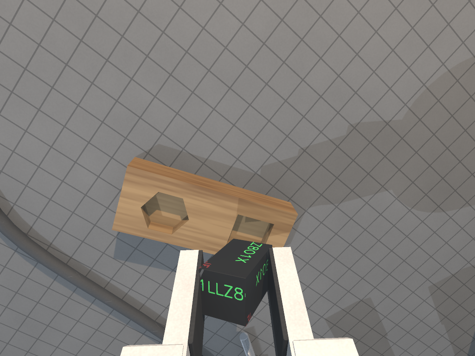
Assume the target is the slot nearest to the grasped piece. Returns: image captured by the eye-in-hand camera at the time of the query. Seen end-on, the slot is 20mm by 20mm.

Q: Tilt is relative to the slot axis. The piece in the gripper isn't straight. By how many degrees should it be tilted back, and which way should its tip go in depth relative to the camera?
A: 16.5°, tip toward the camera
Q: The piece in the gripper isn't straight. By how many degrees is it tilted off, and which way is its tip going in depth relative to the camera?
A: 16.5°, tip away from the camera
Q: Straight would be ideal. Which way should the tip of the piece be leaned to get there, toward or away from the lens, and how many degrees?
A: Toward the lens, 16.5°
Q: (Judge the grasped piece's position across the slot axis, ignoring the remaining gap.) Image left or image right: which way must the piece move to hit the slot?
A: Image right
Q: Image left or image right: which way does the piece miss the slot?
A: Image left
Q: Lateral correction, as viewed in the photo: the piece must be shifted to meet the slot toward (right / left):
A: Right
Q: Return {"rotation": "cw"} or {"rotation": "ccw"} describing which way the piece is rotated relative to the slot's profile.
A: {"rotation": "ccw"}
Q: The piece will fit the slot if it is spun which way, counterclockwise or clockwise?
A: clockwise
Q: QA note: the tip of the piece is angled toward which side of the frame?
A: Right
